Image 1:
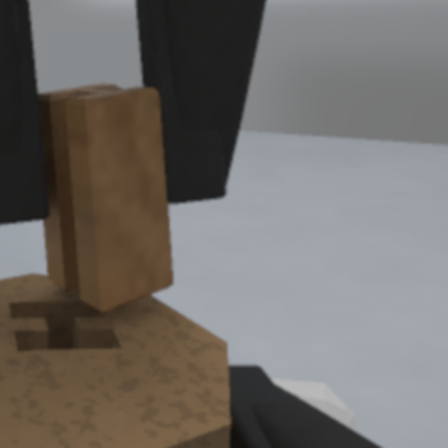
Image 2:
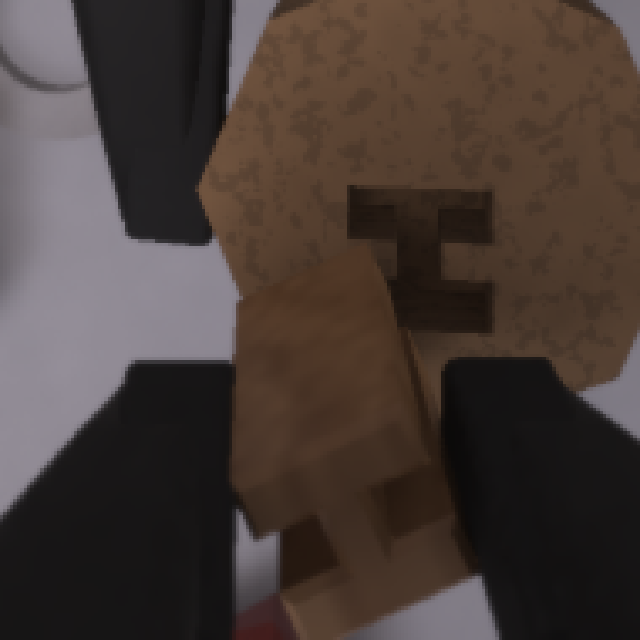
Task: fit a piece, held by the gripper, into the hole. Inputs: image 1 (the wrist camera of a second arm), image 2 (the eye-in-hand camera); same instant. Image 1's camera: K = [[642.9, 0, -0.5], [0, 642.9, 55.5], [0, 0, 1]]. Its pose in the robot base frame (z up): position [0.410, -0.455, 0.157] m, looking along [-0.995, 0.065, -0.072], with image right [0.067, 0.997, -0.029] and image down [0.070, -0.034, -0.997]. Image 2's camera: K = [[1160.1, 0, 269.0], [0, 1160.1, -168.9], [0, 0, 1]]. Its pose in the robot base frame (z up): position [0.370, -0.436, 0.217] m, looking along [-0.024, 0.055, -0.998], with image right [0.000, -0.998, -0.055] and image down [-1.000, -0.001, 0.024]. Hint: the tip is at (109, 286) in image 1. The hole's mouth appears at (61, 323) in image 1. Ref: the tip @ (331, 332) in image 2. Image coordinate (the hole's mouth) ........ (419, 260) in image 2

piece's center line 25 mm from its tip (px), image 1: (95, 104)
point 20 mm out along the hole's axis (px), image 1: (64, 168)
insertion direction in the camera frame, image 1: [-0.01, 1.00, 0.08]
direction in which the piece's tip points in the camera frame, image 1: [0.09, 0.99, 0.07]
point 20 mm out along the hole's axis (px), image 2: (428, 372)
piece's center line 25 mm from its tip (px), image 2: (353, 515)
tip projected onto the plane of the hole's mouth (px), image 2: (332, 320)
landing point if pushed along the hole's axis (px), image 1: (109, 302)
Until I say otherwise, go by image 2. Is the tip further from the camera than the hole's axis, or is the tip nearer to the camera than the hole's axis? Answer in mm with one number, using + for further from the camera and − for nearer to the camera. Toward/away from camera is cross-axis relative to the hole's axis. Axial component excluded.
5.7
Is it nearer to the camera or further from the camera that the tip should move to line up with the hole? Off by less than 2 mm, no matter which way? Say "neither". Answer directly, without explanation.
nearer
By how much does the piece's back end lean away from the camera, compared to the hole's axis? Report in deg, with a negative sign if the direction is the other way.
1
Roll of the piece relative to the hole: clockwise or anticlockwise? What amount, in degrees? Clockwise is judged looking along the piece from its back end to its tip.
anticlockwise, 25°
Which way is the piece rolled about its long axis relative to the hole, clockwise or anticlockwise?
anticlockwise
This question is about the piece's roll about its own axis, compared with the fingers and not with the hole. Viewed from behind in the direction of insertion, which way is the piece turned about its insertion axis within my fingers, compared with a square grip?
Anticlockwise
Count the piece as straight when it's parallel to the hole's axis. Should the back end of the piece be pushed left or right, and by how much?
Left, 6°
